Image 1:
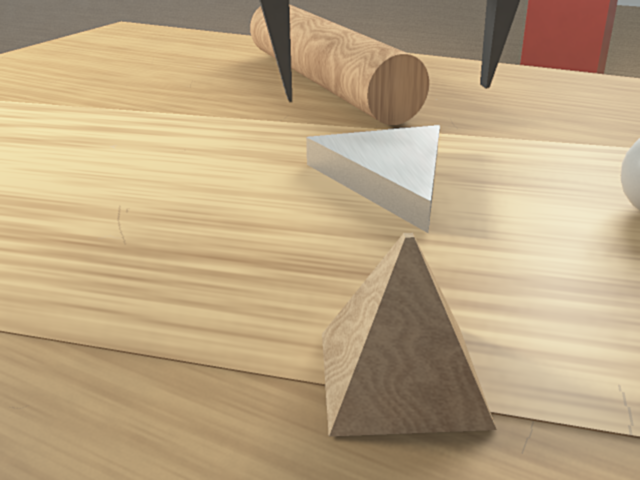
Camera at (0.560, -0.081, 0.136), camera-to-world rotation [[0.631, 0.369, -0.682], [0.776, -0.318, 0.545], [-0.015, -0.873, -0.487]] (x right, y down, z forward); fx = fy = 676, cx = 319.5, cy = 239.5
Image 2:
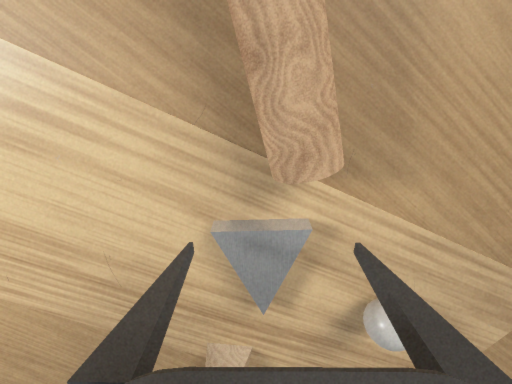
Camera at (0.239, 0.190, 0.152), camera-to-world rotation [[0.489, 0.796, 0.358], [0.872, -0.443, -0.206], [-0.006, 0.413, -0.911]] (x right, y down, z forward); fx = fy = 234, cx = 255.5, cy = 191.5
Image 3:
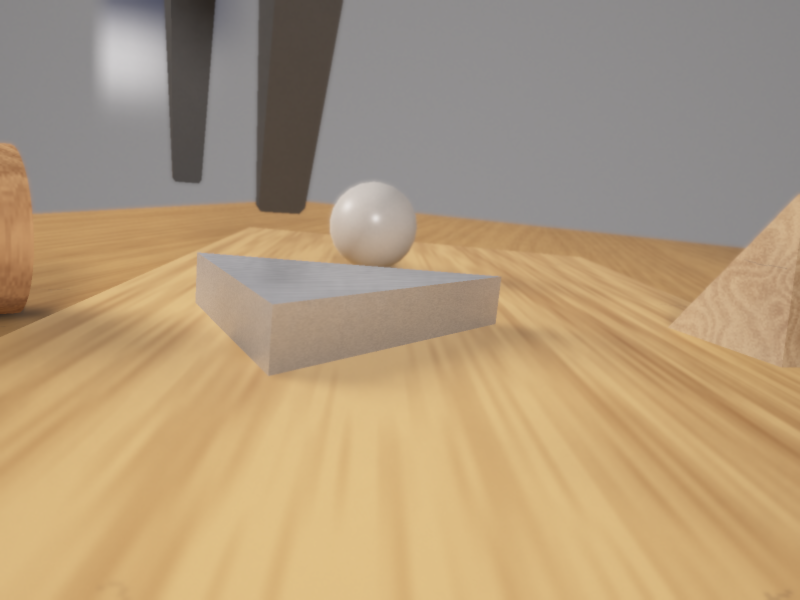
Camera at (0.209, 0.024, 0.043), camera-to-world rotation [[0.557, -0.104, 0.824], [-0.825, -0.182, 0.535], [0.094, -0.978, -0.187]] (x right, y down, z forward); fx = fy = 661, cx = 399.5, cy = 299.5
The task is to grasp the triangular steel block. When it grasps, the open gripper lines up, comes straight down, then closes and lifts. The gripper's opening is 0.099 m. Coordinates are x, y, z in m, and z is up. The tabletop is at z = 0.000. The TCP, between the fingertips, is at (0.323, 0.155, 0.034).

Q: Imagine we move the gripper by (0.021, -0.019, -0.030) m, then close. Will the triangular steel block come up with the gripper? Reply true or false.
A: true

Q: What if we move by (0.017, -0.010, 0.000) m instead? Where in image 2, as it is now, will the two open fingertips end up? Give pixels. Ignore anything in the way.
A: (197, 271) and (349, 271)

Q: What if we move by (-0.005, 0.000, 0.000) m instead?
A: (188, 240) and (351, 241)
